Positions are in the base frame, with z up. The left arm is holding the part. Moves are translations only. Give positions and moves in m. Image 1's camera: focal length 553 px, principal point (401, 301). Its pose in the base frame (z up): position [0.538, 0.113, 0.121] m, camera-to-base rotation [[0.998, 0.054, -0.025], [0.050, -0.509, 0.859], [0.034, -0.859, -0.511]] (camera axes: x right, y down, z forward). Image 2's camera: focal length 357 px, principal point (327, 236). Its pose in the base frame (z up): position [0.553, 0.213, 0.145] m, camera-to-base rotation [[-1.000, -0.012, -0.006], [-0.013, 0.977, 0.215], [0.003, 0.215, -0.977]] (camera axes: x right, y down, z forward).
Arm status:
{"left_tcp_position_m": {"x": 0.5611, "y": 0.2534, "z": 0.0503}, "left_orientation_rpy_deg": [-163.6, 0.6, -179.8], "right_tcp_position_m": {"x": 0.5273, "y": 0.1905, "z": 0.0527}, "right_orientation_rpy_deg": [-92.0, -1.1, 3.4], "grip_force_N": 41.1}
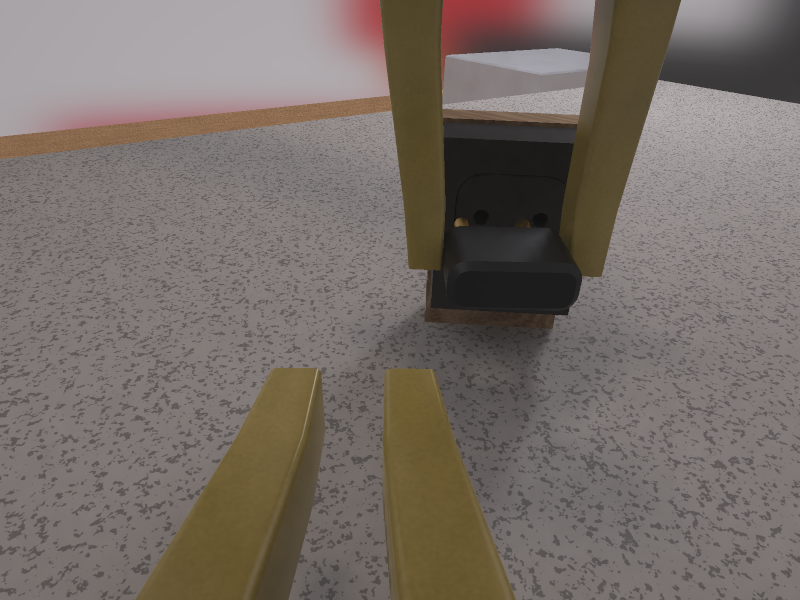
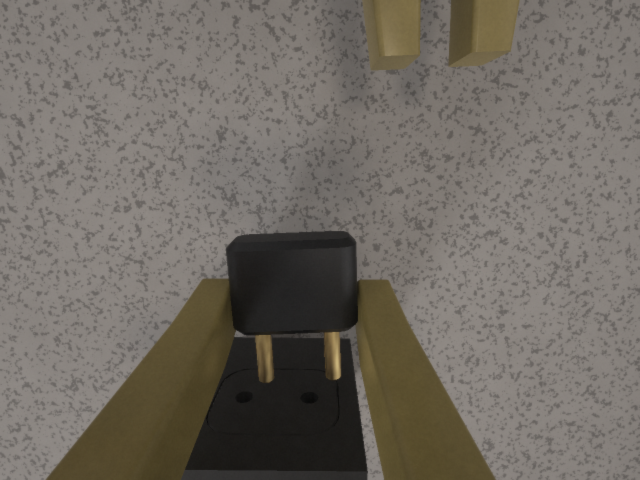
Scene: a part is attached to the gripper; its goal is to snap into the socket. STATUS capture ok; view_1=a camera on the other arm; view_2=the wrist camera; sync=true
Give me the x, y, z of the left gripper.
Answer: {"x": 0.5611, "y": 0.2534, "z": 0.0503}
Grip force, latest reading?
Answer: 41.1 N
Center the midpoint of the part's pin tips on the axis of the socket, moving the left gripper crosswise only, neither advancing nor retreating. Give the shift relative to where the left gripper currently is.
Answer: {"x": 0.0068, "y": 0.0000, "z": -0.0007}
